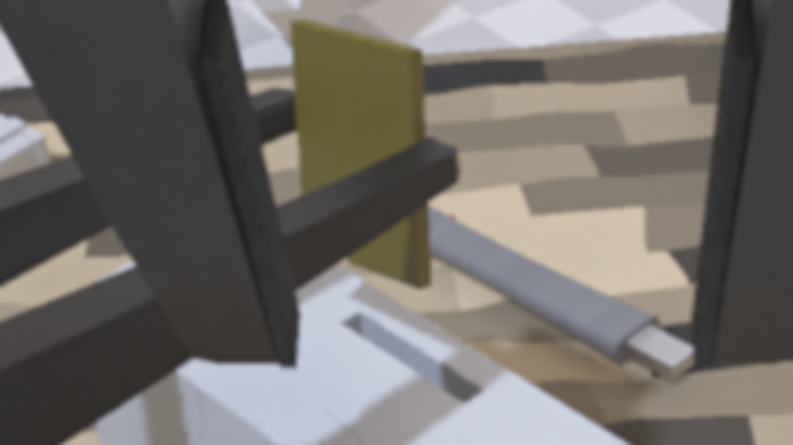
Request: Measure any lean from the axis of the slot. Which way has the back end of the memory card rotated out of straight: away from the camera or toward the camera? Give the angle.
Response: Away from the camera, 15°

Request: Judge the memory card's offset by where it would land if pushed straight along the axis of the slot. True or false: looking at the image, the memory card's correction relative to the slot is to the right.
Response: True

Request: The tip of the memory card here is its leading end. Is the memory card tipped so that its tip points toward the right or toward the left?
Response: Its tip points toward the left.

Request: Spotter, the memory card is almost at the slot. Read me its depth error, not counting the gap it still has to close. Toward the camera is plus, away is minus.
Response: -2.1 mm

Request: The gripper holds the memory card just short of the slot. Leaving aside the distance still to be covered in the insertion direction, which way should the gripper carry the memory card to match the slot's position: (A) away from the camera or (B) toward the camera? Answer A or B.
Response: B

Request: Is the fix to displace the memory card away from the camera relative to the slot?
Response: No
